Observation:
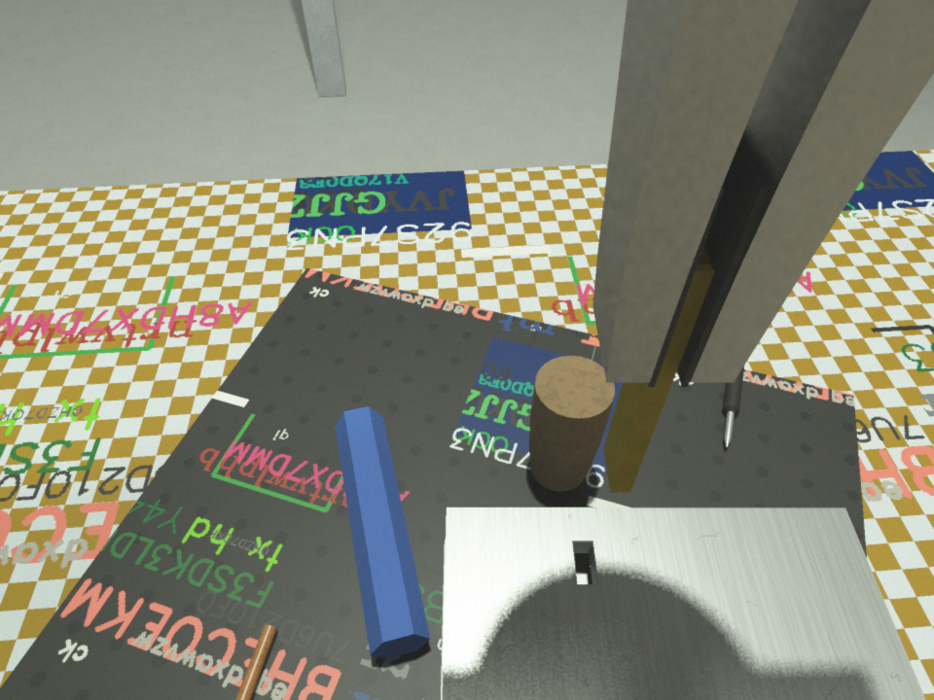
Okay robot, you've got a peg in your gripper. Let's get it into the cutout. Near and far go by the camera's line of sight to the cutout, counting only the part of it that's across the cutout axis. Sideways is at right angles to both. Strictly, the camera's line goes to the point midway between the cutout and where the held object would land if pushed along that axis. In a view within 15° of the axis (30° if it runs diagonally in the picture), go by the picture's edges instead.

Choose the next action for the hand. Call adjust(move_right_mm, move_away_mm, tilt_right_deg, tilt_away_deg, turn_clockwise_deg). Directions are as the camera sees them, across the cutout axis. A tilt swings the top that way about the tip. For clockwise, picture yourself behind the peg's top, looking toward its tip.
adjust(-0.1, -0.1, 0, 0, 0)
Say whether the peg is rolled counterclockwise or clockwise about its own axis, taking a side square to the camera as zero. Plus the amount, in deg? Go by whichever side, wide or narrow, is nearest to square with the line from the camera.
Counterclockwise, 24°
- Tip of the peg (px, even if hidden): x=616, y=471
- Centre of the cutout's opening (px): x=585, y=562
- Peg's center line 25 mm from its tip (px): x=640, y=396
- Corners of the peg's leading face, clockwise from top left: x=606, y=453, x=619, y=453, x=626, y=490, x=612, y=490
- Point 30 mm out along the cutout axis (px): x=604, y=505
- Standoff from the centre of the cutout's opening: 44.2 mm
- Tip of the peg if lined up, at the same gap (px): x=615, y=472
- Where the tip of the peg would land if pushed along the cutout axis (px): x=585, y=561
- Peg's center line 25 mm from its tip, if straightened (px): x=640, y=397
